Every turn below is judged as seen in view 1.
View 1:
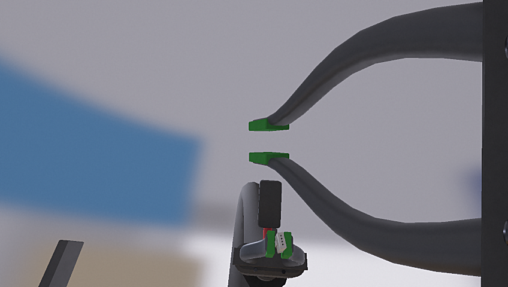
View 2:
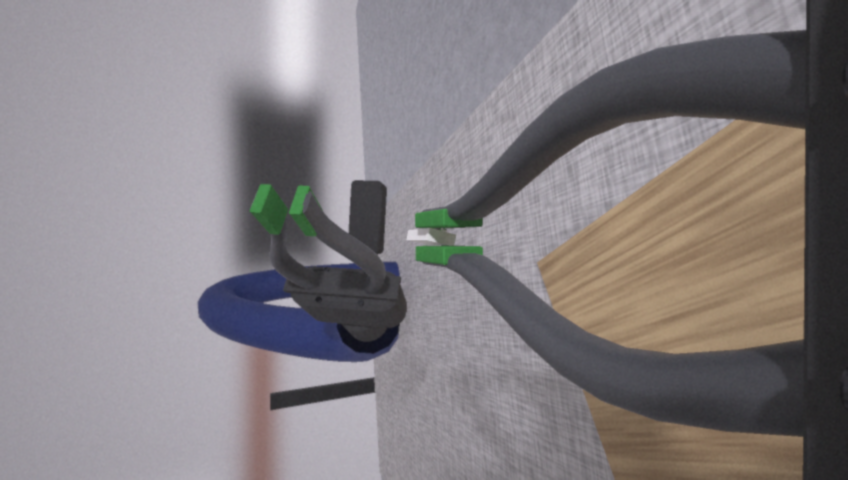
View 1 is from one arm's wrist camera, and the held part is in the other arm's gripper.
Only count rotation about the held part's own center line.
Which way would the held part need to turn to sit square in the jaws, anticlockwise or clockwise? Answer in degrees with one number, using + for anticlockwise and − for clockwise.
-13
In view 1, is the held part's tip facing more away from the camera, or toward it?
toward
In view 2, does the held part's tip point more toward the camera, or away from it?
away
